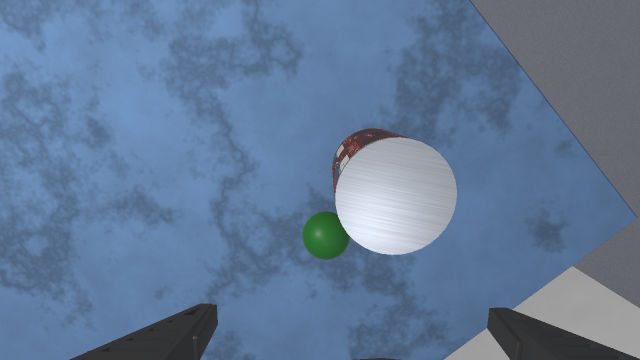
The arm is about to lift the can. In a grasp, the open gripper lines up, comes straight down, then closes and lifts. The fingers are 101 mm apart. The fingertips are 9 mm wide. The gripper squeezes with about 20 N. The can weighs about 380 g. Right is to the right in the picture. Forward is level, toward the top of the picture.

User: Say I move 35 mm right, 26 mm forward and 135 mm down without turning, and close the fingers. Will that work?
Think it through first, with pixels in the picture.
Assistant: Open fingertips: (318, 176) and (452, 177)
Their height above the table: 59 mm
Way in: clear.
The fingers overlap it by 51 mm from their tips.
Width at the pads: 73 mm
Once gripped, the pads press on it head-on.
Weight: about 380 g
Center of mass: (381, 179), 4 mm horizontally from the middle of where it's gripped
The pads can hold that.
Answer: Yes.
